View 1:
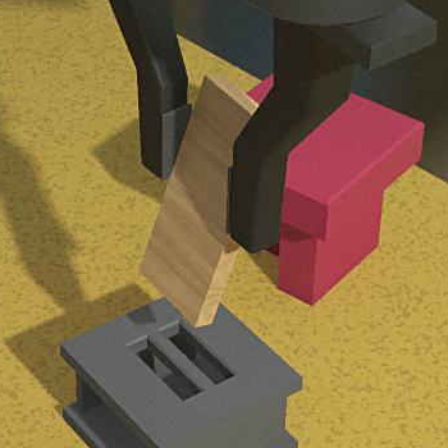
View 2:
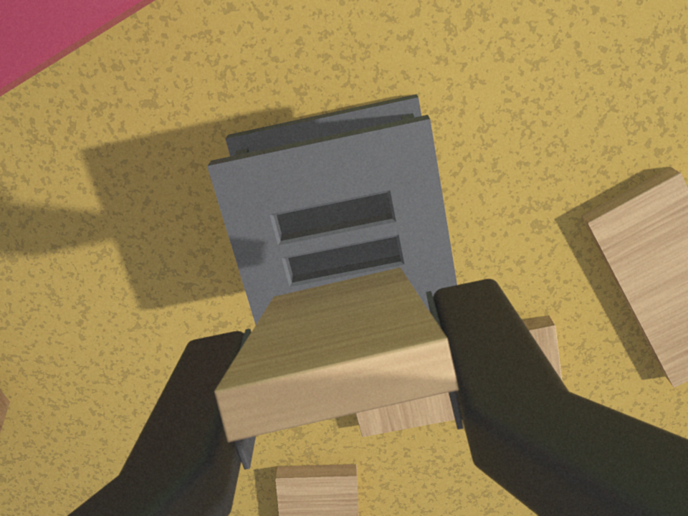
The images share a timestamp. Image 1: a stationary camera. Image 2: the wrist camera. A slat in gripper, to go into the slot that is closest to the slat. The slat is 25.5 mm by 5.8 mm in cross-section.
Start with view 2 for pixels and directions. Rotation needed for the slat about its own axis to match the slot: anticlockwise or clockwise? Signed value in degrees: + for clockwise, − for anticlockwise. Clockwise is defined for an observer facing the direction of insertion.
1
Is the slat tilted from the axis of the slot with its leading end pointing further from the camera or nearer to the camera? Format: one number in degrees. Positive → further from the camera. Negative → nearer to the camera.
17
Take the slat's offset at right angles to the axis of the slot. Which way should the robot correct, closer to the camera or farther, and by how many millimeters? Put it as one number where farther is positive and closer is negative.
+3 mm
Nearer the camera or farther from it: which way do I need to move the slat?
Farther from it.
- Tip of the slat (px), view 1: (174, 297)
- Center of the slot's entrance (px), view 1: (164, 366)
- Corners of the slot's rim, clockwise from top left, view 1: (128, 344), (147, 335), (202, 389), (183, 399)
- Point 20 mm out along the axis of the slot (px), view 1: (165, 311)
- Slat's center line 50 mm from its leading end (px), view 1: (230, 137)
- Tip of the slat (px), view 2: (340, 296)
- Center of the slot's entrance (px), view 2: (343, 261)
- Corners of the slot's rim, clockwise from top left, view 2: (284, 259), (396, 237), (401, 262), (291, 283)
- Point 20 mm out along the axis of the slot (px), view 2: (343, 301)
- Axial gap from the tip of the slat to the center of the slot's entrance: 23 mm
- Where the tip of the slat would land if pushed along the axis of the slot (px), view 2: (340, 249)
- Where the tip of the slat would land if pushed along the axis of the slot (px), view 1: (173, 362)
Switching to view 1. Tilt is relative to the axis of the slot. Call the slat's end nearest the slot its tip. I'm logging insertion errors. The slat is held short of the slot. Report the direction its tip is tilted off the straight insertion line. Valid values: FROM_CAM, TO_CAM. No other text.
TO_CAM
